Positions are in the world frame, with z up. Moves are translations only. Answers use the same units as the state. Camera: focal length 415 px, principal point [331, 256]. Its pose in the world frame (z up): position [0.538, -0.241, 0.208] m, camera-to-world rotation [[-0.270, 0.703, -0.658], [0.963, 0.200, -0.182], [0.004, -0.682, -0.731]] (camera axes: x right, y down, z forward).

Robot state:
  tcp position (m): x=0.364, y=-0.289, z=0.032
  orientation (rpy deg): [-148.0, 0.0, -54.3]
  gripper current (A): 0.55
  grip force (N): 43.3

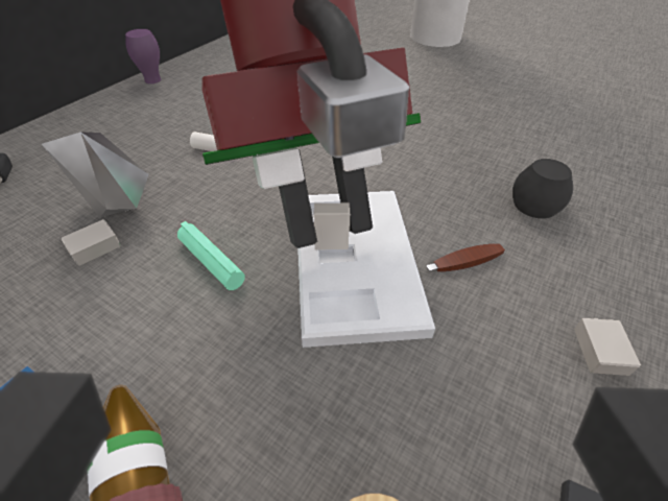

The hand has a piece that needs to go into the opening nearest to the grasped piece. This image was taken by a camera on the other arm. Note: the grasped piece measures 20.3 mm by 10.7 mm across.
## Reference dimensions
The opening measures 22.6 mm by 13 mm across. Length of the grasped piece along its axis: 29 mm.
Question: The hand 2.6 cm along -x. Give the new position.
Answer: x=0.338, y=-0.289, z=0.032

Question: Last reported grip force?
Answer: 43.3 N
